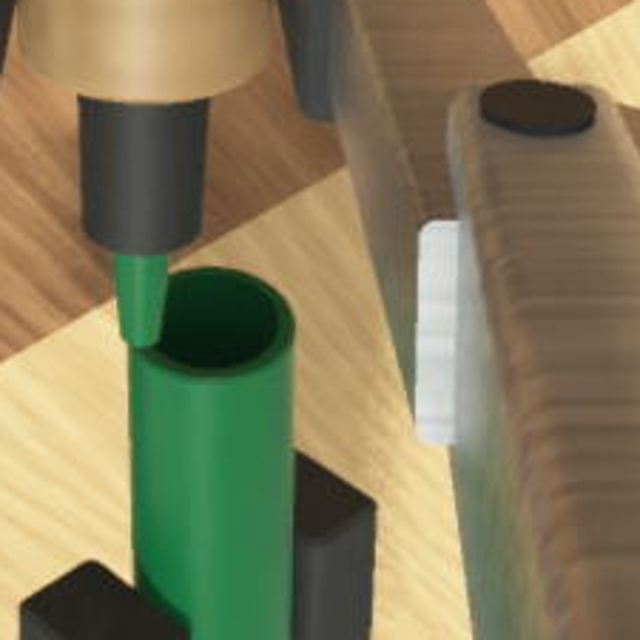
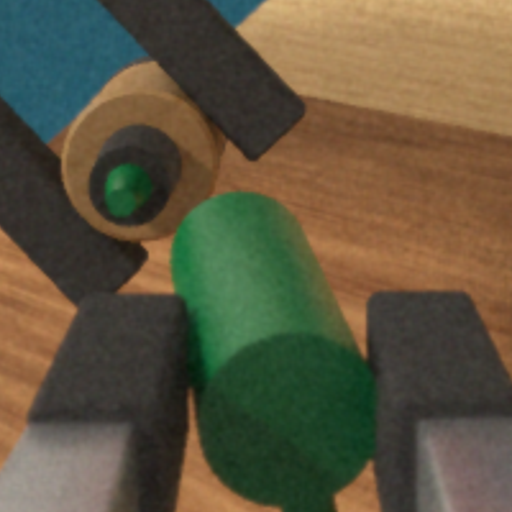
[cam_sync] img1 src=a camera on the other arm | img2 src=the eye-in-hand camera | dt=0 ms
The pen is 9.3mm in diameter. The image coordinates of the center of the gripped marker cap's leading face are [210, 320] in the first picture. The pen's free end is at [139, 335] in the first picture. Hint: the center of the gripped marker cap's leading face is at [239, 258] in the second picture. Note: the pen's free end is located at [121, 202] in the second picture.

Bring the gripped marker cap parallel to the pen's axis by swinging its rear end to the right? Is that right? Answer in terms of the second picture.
no
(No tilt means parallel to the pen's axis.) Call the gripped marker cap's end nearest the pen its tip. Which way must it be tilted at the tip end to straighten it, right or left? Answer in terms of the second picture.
right
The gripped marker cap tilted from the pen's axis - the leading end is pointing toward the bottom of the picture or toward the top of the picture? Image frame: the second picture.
up
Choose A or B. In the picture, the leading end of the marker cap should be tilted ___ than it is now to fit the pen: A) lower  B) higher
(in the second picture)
A
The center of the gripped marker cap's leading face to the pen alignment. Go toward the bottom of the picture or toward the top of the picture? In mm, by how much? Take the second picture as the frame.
up, 4.3 mm
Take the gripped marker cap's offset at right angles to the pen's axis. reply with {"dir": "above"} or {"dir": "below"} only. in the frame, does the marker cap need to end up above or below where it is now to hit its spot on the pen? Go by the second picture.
{"dir": "above"}
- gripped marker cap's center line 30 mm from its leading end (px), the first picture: [212, 614]
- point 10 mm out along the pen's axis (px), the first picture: [137, 459]
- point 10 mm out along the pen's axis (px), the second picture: [110, 222]
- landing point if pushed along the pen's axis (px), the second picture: [240, 244]
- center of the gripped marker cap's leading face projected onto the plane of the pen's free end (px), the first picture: [212, 251]
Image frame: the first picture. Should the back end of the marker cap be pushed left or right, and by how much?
Left, 2°
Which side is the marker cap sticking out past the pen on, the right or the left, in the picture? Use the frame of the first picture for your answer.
right
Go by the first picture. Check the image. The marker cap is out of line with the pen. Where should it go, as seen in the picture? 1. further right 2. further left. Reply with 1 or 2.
2
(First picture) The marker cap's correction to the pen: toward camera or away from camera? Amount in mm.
Toward camera, 11.2 mm.
